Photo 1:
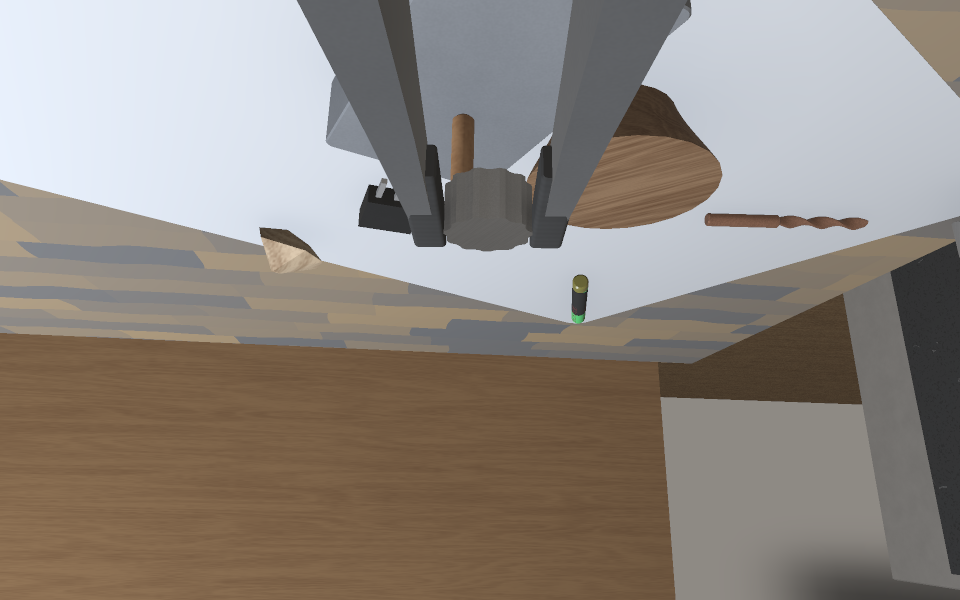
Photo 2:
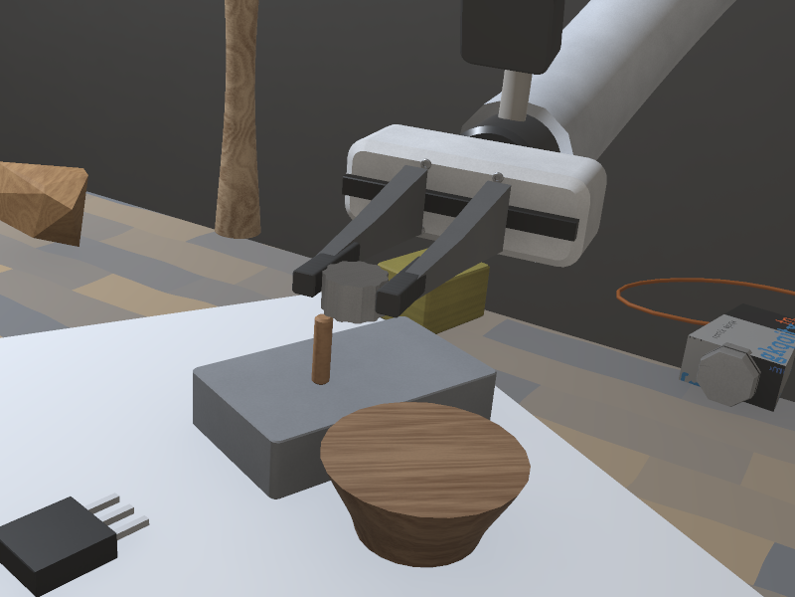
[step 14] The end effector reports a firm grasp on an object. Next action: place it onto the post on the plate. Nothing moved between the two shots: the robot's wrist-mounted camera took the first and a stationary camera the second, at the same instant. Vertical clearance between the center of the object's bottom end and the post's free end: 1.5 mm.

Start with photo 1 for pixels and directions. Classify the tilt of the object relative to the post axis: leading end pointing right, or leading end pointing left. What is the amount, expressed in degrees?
0 degrees
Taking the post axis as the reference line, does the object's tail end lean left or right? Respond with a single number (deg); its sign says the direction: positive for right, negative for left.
0
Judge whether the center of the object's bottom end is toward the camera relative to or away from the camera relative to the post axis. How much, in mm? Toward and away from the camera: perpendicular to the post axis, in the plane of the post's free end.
toward, 8.5 mm
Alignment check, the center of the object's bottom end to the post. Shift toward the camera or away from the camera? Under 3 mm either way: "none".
away
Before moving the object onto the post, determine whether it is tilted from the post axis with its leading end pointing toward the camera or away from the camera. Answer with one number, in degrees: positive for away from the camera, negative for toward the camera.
-1
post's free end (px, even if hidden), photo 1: (461, 197)
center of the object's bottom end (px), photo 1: (488, 188)
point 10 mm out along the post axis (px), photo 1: (460, 229)
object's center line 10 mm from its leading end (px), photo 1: (488, 222)
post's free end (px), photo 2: (324, 316)
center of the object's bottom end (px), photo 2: (353, 309)
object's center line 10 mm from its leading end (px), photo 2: (355, 283)
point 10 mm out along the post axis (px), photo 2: (325, 290)
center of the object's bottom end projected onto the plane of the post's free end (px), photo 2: (353, 313)
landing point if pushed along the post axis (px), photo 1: (488, 183)
